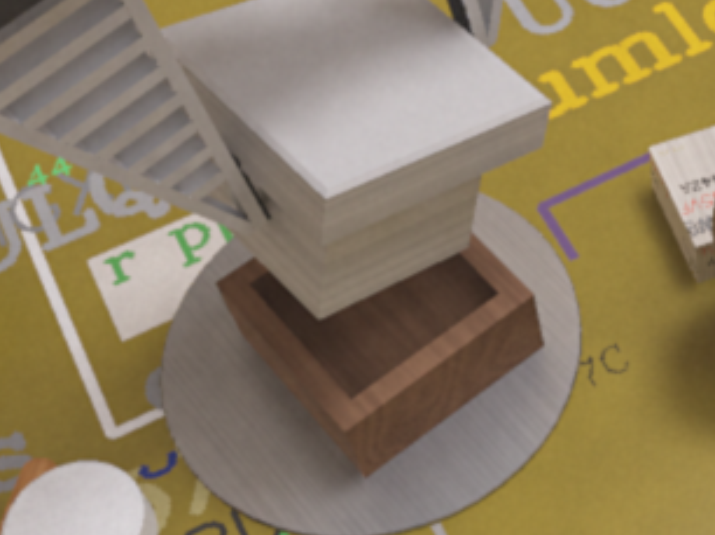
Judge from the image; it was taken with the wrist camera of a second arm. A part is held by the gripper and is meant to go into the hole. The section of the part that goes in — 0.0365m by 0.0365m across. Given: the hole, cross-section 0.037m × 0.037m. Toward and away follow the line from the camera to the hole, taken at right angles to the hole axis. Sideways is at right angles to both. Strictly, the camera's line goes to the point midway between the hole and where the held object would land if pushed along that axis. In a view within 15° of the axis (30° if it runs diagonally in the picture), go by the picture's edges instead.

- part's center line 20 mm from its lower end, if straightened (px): [316, 166]
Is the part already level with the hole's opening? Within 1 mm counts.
no
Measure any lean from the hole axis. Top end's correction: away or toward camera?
toward
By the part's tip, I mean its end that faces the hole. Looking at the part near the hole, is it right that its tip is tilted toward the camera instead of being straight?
Yes
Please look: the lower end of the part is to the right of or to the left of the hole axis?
left
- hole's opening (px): [374, 288]
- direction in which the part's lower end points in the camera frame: [-0.24, 0.70, 0.67]
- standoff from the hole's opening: 16.6 mm
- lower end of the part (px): [338, 227]
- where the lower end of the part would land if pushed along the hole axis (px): [355, 272]
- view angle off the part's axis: 47°
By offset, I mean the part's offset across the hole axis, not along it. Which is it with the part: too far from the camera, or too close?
Too far from the camera, 5.3 mm.
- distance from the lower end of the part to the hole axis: 5.8 mm
